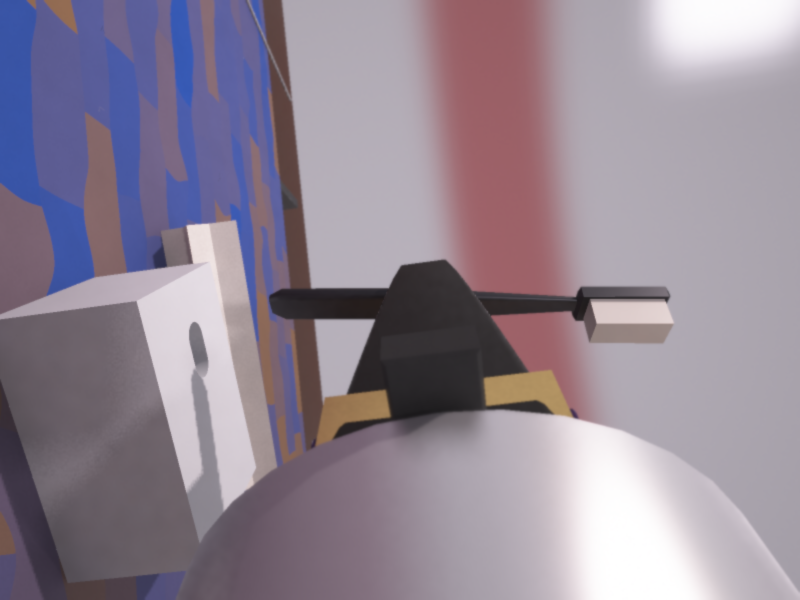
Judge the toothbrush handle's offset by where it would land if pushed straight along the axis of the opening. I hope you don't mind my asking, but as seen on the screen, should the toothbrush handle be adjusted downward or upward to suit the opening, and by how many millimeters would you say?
Downward, 10.9 mm

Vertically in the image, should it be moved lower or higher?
Lower

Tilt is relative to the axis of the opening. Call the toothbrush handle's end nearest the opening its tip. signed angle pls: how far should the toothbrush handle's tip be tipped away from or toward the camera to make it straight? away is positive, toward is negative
+2°

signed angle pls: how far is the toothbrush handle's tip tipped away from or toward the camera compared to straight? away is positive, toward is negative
-2°

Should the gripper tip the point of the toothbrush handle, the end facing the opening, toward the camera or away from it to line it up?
Away from it

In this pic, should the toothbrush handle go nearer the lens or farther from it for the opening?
Farther

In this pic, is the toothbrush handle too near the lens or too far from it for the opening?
Too near

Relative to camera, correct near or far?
Far

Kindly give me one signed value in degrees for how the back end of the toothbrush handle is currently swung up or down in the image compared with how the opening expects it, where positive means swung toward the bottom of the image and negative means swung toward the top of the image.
+7°

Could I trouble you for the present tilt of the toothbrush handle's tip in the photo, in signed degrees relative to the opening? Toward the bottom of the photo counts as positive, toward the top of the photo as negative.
-7°
